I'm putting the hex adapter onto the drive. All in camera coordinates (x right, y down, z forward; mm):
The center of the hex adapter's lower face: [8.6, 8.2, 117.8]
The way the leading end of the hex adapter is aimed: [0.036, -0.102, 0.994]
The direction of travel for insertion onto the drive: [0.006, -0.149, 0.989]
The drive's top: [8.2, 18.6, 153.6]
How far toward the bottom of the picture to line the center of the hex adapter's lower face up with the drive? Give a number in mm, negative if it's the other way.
15.6
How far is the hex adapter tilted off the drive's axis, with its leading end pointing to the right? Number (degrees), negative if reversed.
2
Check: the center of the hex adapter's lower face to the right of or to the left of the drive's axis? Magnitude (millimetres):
0.6 mm right
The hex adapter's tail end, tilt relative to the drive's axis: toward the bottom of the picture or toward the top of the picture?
up
